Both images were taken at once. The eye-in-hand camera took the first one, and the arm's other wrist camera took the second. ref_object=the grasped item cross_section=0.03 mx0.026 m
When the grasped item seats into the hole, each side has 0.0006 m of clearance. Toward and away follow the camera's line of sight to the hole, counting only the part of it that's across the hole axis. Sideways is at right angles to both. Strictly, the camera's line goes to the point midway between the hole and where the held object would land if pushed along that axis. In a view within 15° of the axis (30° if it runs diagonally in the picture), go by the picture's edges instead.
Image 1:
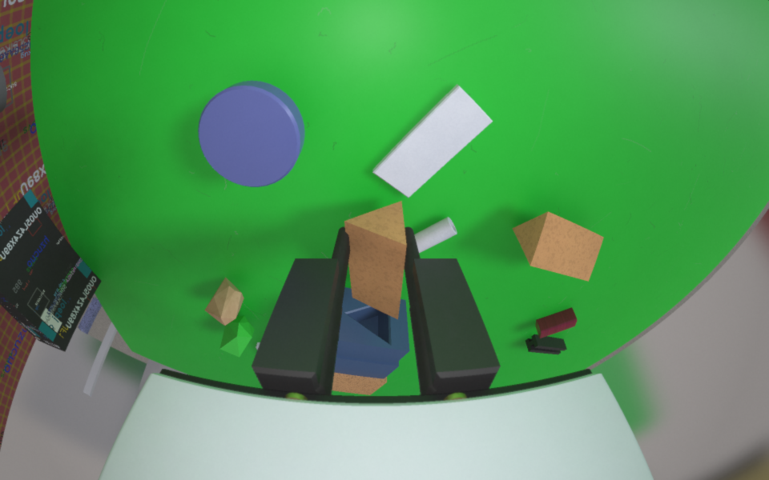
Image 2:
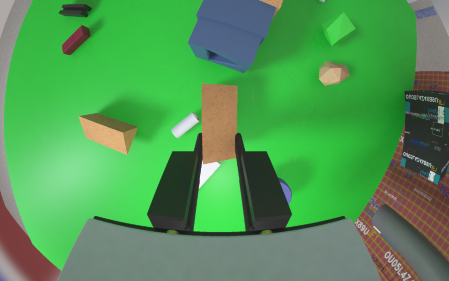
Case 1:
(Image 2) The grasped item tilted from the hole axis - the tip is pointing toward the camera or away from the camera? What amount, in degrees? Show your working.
If it were straight, the grasped item would be seen about 86° from end-on
It's seen about 84° from end-on
Its tail end leans 86 - 84 = 2° toward the camera, so its tip points away from the camera
Answer: away, 2°

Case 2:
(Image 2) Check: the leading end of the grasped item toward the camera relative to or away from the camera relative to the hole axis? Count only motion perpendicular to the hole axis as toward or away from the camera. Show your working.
Image 2: tip at [214, 85], hole at [219, 59]
Image 1: tip at [382, 297], hole at [375, 318]
Let g be the gap along the axis, d the offset away from image 2's camera, and s the offset to the right in image 2
s ≈ 3.5 mm
In image 2 it looks 20.4 mm out along the axis: 0.97 g + 0.23 d = 20.4
In image 1 it looks 12.3 mm out along the axis: 0.59 g + 0.73 d - 0.34 s = 12.3
Solving: g = 20.6 mm, d = 1.8 mm
Answer: away

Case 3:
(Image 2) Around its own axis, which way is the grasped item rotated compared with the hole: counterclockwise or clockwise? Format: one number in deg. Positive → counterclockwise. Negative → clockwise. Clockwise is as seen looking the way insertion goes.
0

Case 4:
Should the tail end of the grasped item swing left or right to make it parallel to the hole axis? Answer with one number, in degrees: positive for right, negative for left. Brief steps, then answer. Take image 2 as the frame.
Tip at [214, 85]
50 mm back along its center line: [215, 148]
If it were straight, that would be at [194, 144]
The difference has a component of 20.8 px right
At about 1.23 px/mm, that's 20.8 / 1.23 = 16.9 mm
Its tail end leans asin(16.9 / 50) = 20° that way, so its tip points left
Answer: -20

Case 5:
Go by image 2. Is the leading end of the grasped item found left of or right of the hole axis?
right

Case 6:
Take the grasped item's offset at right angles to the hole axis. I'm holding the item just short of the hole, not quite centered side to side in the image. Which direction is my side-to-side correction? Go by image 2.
Leftward.
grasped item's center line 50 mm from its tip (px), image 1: [383, 234]
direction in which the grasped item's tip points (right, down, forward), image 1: [0.00, 0.72, 0.70]
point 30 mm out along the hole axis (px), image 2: [206, 95]
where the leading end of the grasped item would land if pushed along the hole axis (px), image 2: [223, 61]
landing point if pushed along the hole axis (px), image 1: [370, 315]

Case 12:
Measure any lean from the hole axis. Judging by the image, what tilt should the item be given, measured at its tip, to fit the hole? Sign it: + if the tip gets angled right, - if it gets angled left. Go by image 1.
-17°

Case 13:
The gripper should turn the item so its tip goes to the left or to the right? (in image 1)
So the tip goes to the left.

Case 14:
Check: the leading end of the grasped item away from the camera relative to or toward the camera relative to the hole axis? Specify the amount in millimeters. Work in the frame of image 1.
away, 0.1 mm
